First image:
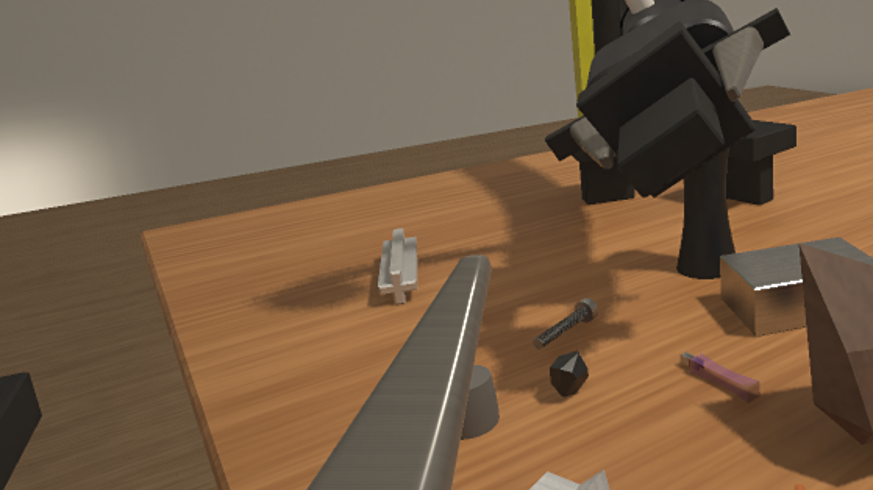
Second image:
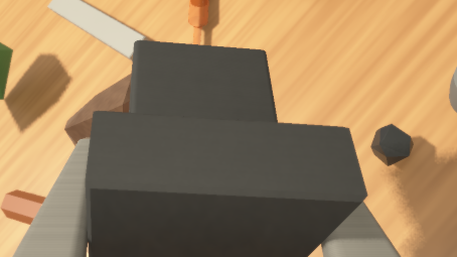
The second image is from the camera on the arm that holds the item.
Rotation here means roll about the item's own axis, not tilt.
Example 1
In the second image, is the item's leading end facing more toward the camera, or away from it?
away

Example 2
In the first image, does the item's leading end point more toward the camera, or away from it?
toward

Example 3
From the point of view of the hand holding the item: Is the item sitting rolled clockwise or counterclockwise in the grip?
clockwise

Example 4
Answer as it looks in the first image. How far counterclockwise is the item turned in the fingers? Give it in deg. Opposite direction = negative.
7

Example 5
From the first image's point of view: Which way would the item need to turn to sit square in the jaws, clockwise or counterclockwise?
clockwise
